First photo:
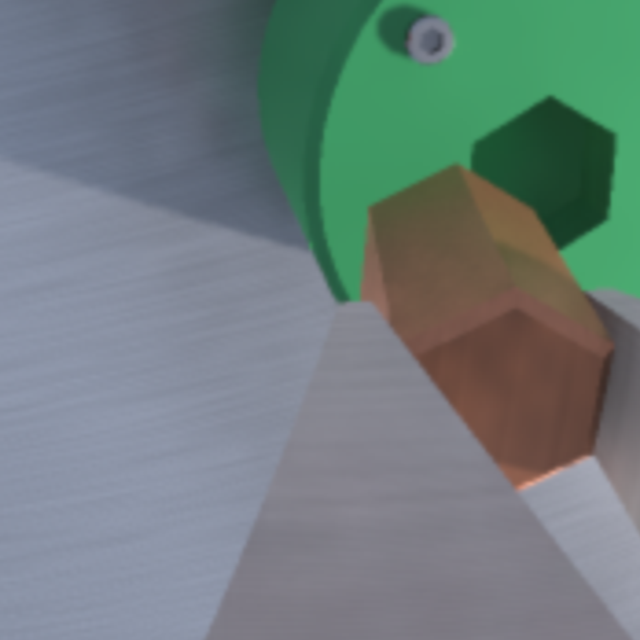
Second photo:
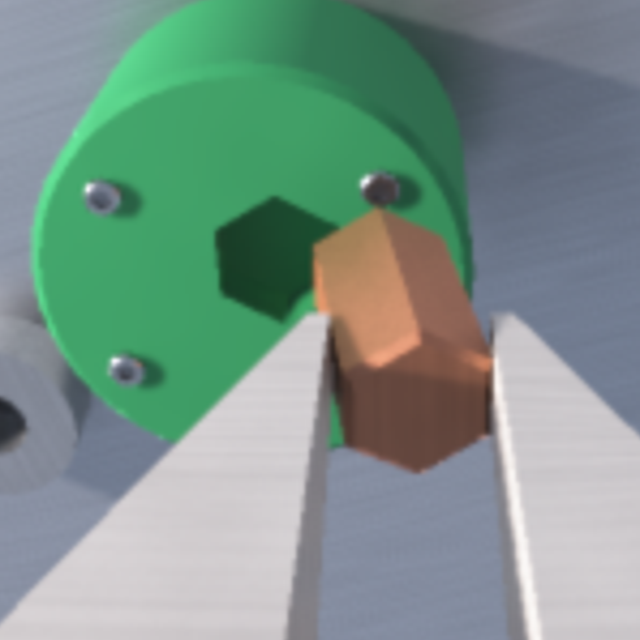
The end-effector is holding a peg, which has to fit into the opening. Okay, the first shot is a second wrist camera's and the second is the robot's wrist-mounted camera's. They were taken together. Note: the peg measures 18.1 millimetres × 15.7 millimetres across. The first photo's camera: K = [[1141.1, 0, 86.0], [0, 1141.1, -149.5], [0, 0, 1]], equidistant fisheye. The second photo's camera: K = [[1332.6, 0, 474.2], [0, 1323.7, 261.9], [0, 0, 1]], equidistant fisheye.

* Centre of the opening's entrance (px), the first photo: [542, 183]
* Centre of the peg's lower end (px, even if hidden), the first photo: [445, 249]
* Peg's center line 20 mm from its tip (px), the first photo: [475, 338]
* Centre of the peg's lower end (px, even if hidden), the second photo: [378, 270]
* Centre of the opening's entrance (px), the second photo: [279, 261]
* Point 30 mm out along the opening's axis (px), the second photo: [256, 380]
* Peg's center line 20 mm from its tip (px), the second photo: [402, 350]
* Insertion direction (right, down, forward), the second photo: [-0.05, -0.45, 0.89]
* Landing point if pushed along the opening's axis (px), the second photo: [379, 238]
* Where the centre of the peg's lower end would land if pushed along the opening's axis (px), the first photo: [420, 217]

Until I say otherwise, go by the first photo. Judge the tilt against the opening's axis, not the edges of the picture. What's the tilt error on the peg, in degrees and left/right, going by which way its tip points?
9° right

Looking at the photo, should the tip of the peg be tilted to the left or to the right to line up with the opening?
To the left.

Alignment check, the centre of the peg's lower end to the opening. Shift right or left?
Right

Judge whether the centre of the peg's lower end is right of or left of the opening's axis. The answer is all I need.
Left

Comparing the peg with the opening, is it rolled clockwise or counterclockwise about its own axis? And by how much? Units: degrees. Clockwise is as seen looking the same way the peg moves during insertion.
1° clockwise

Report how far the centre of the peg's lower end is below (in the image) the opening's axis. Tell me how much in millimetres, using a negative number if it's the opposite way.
2.9

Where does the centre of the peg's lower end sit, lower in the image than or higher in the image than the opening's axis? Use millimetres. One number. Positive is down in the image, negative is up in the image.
2.9
